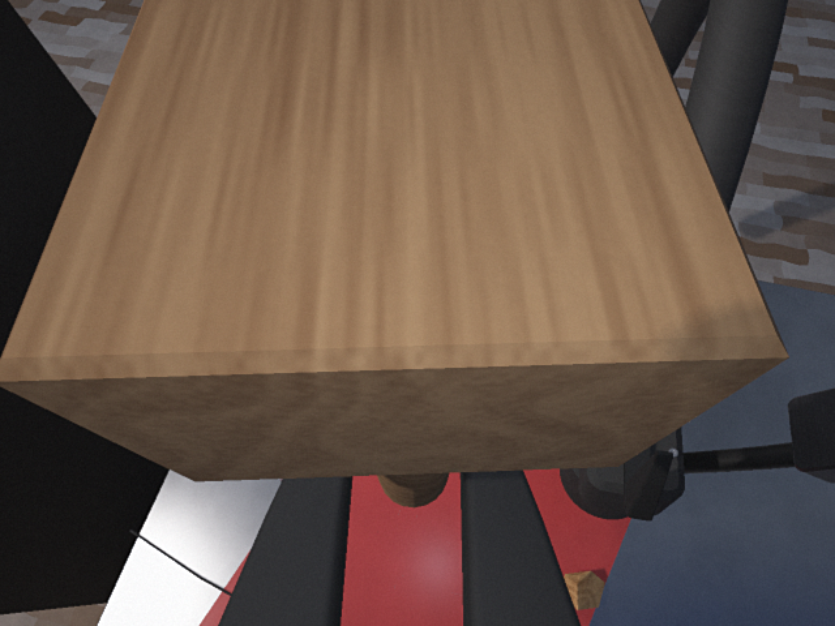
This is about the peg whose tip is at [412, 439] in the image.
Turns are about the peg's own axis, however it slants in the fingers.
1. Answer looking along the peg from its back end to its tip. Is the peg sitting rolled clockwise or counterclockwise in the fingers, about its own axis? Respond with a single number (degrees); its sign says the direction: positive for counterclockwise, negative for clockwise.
3

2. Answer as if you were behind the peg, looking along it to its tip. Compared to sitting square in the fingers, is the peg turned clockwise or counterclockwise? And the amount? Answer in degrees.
counterclockwise, 3 degrees

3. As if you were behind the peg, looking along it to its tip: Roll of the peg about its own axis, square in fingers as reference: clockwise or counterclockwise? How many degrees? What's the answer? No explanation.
counterclockwise, 3 degrees

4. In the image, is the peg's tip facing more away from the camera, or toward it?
away
